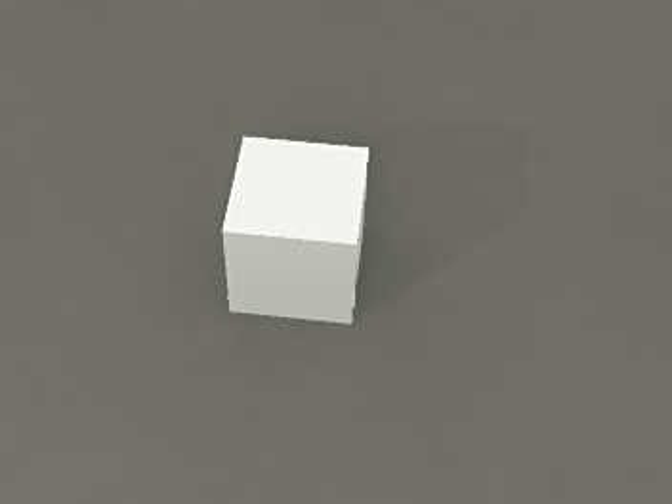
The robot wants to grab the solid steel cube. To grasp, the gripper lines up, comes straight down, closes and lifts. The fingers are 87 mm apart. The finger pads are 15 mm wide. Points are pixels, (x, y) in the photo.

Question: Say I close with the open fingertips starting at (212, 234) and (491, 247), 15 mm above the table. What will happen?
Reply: It's held firmly, and lifts cleanly.
